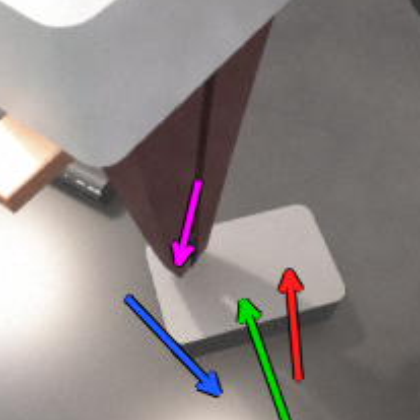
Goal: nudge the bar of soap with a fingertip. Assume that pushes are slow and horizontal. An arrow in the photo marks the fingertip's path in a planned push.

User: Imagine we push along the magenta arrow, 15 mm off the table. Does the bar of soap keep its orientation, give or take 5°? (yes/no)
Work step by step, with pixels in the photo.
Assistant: The push goes from (198, 182) to (179, 262).
In the photo, it goes mostly down.
The center of mass is at (241, 280).
The push's line passes left of the center of mass.
Pushing down, left of the center of mass, turns it counterclockwise.
Answer: no
